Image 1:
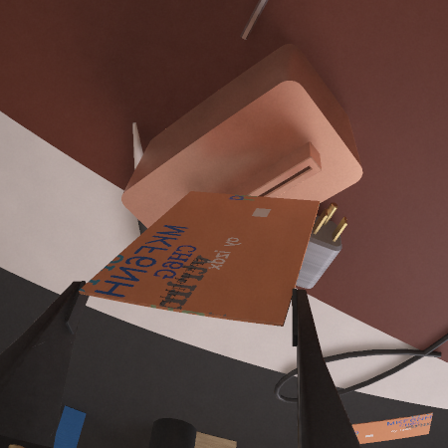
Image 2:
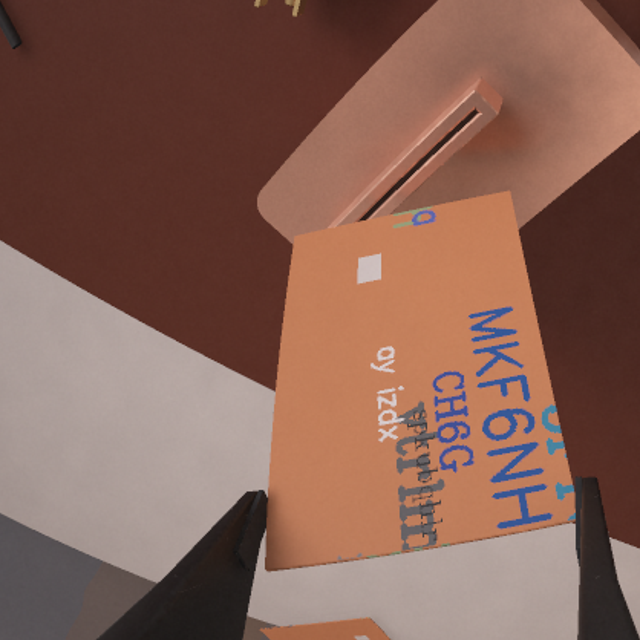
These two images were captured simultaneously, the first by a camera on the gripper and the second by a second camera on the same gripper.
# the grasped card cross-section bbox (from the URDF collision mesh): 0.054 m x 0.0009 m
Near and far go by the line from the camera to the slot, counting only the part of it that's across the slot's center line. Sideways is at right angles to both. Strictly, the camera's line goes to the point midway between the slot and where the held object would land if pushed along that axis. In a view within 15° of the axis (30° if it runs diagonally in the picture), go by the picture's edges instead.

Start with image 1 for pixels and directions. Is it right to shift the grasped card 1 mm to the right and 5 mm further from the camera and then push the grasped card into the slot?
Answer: No. Swing the grasped card's back end 11 deg to the right and 15 deg further from the camera, pivoting on its tip. Twist it 35 deg anticlockwise, as seen from its back end. Then make that move, and push it straight in.
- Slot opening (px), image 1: (256, 199)
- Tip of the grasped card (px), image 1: (253, 196)
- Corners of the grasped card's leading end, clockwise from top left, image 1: (194, 191), (316, 200), (316, 202), (194, 193)
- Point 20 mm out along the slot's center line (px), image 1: (253, 229)
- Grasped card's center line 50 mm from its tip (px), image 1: (216, 248)
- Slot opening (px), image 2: (398, 185)
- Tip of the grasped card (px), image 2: (400, 213)
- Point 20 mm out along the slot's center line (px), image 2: (378, 219)
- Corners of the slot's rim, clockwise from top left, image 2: (331, 248), (471, 111), (475, 116), (335, 252)
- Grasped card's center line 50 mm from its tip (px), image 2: (405, 377)
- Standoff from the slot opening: 5 mm
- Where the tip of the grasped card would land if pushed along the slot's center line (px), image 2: (404, 204)
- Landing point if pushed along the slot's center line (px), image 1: (254, 189)
